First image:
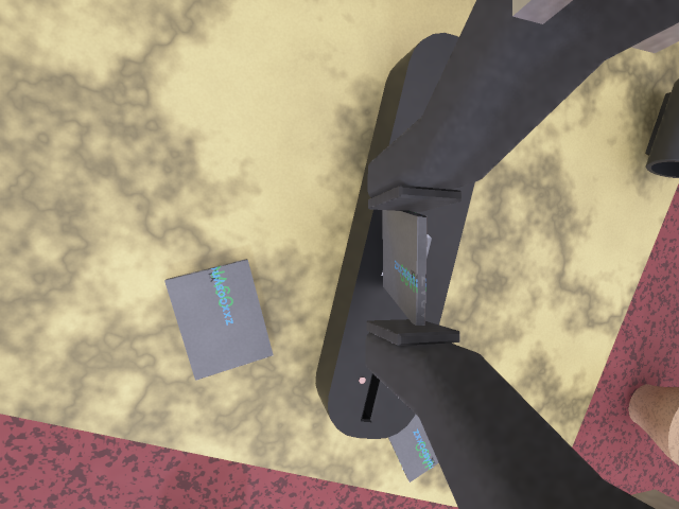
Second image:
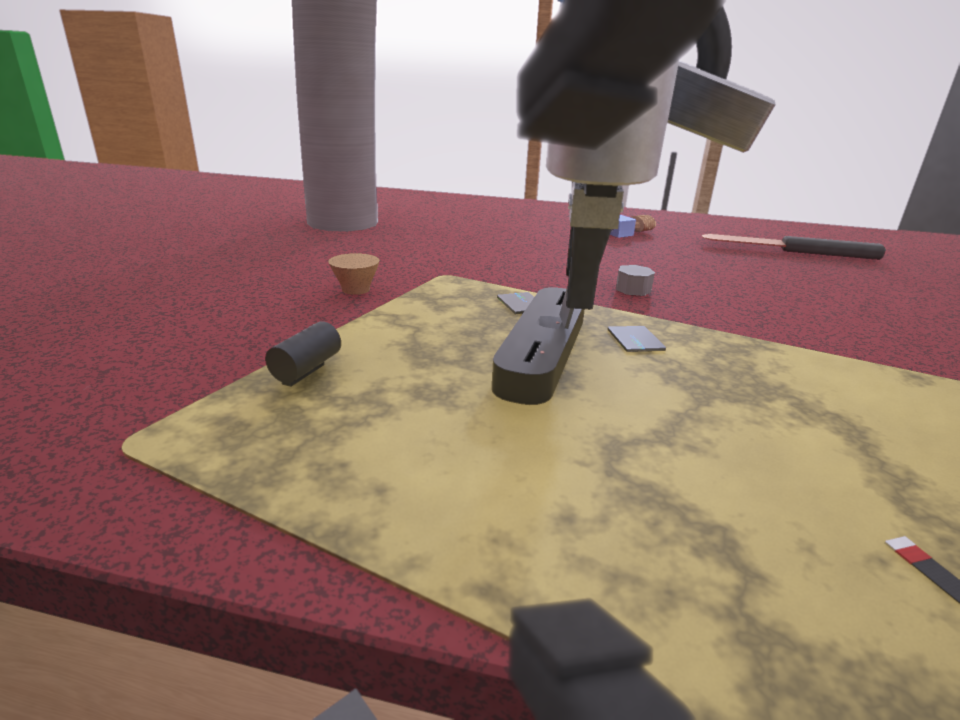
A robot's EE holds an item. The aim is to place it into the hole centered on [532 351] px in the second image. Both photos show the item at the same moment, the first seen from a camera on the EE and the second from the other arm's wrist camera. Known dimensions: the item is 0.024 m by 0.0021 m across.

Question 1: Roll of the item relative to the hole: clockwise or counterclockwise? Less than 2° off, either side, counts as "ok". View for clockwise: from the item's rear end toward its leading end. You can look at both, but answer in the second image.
counterclockwise
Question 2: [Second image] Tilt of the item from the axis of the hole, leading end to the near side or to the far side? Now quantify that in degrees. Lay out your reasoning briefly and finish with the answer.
If it were straight, the item would be seen about 68° from end-on
It's seen about 74° from end-on
Its rear end leans 74 - 68 = 6° to the far side, so its leading end points to the near side
Answer: 6° to the near side
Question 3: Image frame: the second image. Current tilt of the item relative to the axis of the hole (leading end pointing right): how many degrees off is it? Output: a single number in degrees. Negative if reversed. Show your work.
Leading end at [563, 321]
10 mm back along its center line: [568, 304]
If it were straight, that would be at [565, 305]
The difference has a component of 2.9 px right
At about 1.84 px/mm, that's 2.9 / 1.84 = 1.6 mm
Its rear end leans asin(1.6 / 10) = 9° that way, so its leading end points left
Answer: -9
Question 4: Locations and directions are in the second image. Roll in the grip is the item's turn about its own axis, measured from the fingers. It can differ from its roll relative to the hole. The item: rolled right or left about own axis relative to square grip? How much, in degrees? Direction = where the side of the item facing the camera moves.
4° right
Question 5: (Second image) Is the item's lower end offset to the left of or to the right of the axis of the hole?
right
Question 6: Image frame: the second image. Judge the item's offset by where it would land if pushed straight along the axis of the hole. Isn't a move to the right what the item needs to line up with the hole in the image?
No
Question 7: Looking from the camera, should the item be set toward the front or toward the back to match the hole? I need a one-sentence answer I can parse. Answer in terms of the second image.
It should be set toward the front.
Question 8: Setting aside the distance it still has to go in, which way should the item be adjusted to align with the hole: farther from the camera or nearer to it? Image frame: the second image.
Nearer
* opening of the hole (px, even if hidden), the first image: [440, 119]
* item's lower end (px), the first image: [386, 246]
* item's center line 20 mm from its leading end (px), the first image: [405, 261]
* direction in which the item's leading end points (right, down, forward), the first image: [-0.12, -0.21, 0.97]
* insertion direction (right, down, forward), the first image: [-0.29, -0.11, 0.95]
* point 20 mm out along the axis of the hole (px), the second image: [536, 314]
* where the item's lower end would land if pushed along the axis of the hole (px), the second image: [563, 324]
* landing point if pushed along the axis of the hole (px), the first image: [384, 246]
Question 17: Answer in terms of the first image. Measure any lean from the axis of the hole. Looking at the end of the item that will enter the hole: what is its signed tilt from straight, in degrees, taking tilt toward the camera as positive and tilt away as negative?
-10°
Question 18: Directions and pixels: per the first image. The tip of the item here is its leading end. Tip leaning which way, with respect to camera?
Away from the camera.
